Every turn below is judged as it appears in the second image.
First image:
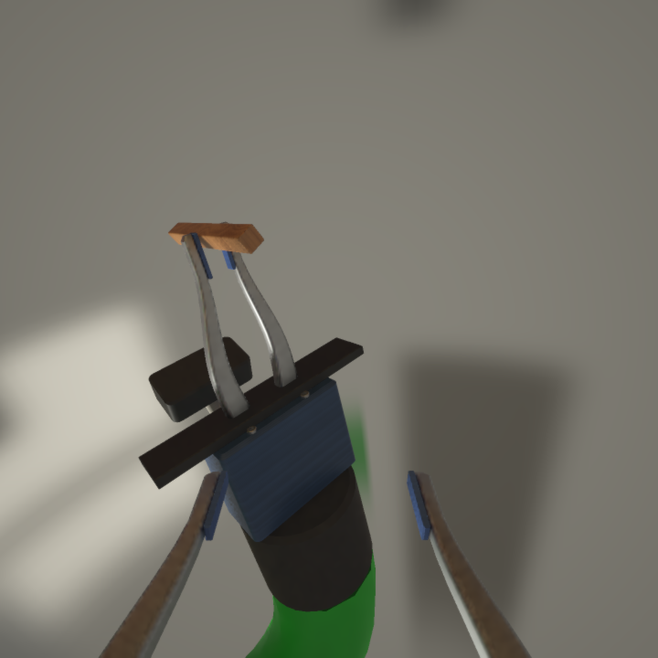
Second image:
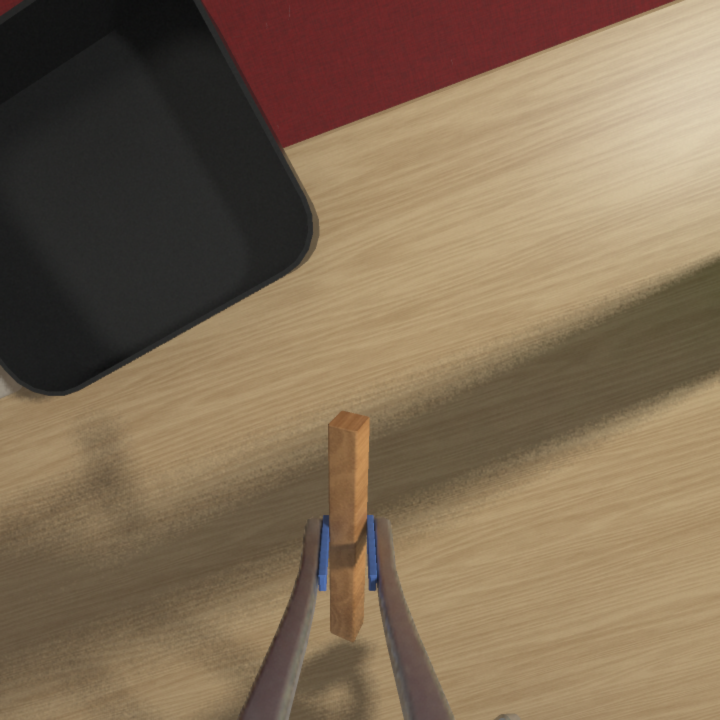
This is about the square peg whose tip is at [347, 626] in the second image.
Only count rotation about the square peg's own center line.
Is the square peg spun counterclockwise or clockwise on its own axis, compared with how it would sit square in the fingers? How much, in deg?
24.6° clockwise
